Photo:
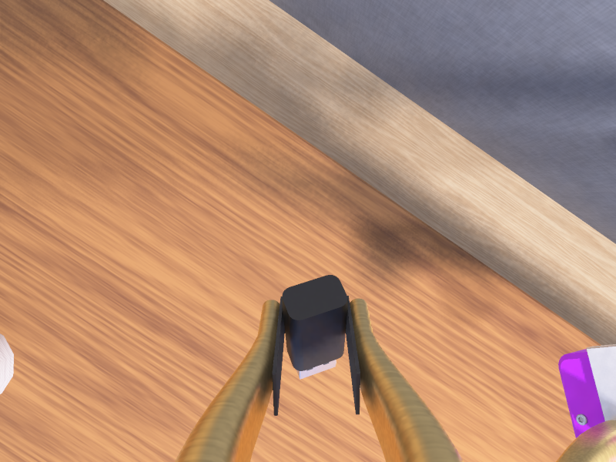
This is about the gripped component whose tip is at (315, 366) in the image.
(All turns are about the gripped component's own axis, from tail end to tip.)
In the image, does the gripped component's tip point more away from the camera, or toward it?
Away
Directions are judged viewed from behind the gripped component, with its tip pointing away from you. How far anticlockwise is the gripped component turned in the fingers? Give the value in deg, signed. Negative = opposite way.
+20
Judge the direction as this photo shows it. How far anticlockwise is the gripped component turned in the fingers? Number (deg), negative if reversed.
+20
